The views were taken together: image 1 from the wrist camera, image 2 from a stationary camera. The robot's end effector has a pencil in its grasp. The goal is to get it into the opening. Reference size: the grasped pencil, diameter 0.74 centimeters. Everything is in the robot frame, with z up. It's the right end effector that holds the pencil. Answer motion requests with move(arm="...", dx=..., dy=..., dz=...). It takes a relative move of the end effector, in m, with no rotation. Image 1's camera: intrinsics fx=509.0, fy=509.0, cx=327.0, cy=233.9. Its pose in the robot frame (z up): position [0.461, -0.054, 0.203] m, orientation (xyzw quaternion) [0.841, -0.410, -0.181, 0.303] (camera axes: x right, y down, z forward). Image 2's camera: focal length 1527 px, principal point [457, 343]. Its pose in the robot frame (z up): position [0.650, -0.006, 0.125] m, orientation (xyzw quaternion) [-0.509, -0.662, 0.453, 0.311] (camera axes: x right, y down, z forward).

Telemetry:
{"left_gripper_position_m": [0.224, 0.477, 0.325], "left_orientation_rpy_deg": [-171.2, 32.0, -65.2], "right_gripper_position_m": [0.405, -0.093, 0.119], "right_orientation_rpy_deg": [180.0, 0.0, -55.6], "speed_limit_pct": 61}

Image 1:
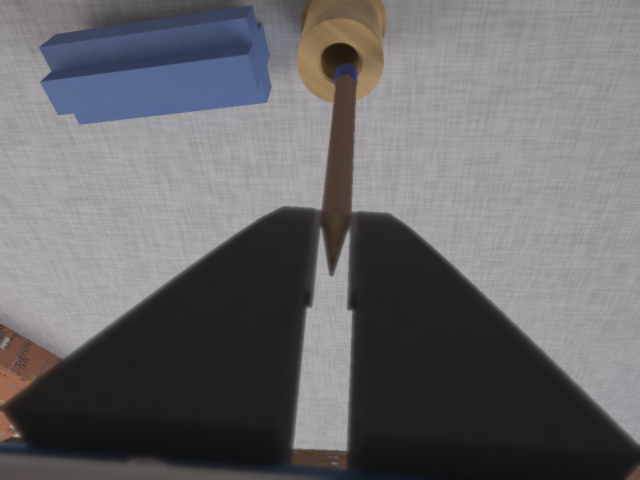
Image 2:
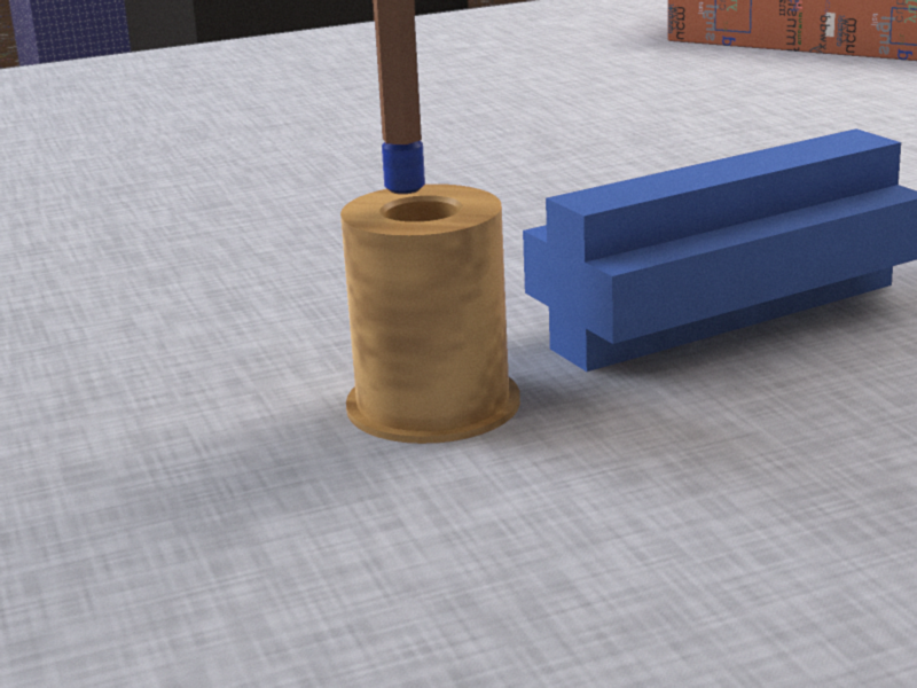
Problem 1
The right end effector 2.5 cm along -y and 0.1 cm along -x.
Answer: move(arm="right", dx=-0.001, dy=-0.025, dz=0.000)

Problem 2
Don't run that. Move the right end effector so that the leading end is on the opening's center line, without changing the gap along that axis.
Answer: move(arm="right", dx=0.000, dy=0.003, dz=0.000)

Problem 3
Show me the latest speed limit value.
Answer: 61%
